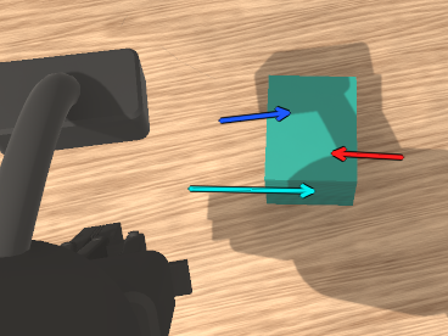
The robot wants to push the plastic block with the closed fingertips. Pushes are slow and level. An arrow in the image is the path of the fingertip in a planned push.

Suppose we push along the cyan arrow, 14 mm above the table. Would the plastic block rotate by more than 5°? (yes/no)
yes
